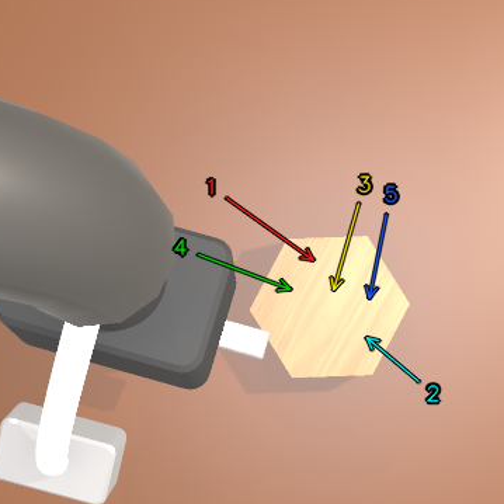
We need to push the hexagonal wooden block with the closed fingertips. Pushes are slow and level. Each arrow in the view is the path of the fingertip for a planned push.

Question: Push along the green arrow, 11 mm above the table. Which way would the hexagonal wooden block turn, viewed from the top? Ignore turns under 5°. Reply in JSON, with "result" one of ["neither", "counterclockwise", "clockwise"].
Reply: {"result": "neither"}
